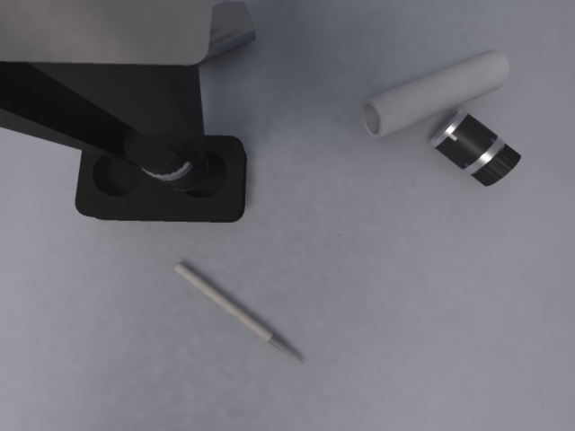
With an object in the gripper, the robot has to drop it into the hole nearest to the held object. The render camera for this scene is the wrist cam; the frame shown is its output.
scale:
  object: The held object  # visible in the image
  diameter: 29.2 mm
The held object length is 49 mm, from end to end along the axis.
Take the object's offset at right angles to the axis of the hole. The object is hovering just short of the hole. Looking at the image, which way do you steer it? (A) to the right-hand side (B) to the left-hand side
A
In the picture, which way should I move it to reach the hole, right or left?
right
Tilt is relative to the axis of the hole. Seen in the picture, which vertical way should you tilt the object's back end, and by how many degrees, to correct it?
Up, 3°
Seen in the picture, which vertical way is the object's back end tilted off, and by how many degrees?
Down, 3°
